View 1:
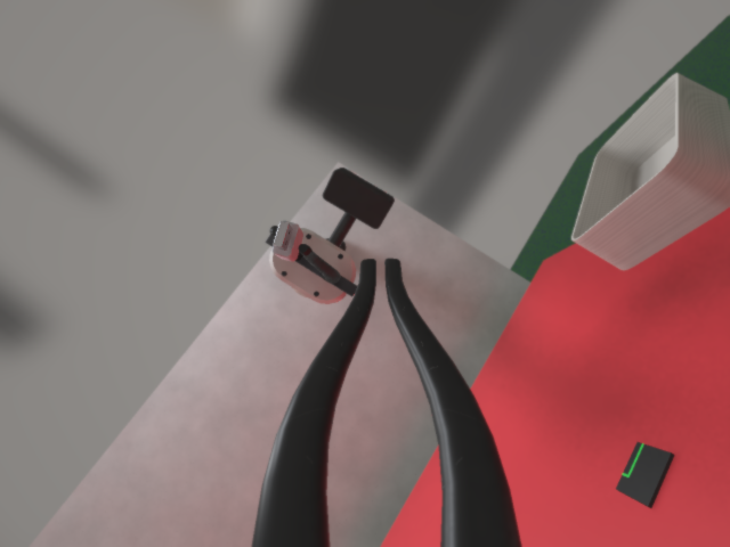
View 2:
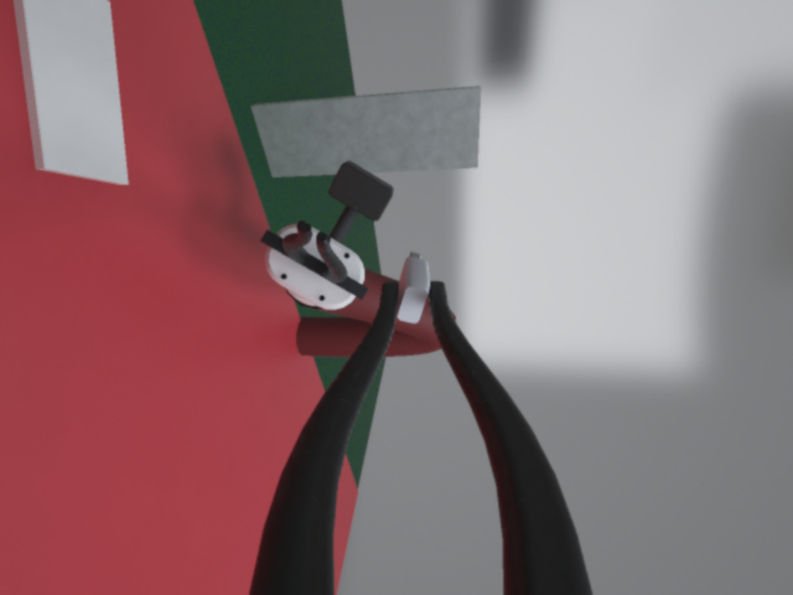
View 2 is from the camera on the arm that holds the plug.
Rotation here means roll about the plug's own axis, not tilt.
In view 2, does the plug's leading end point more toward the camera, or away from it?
away

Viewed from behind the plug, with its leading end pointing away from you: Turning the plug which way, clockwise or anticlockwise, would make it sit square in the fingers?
anticlockwise

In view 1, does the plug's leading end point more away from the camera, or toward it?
toward

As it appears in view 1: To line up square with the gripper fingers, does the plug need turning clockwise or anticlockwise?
clockwise

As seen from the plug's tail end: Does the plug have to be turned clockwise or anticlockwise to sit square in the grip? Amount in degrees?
anticlockwise, 16 degrees
